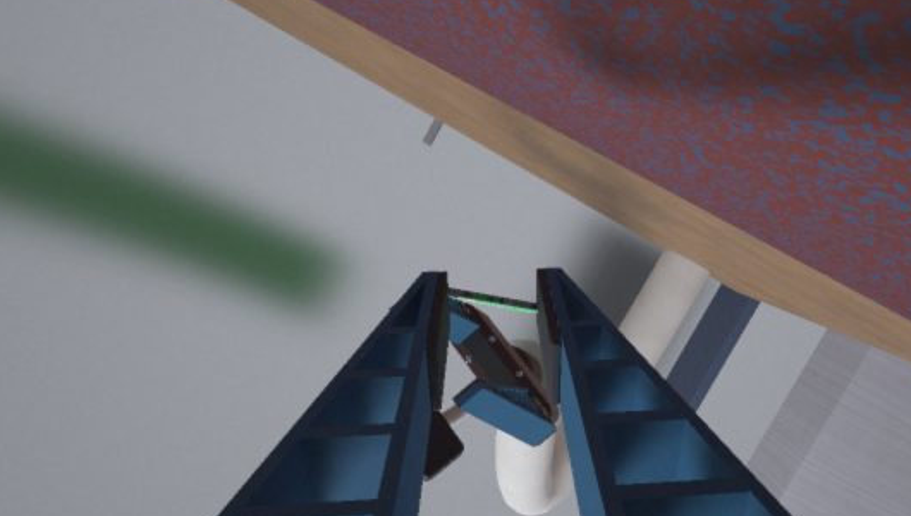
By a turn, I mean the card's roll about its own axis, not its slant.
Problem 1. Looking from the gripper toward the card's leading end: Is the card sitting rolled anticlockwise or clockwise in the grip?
Clockwise
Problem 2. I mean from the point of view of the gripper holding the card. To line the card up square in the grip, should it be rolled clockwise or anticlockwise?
Anticlockwise
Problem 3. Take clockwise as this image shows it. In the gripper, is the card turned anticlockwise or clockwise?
Clockwise
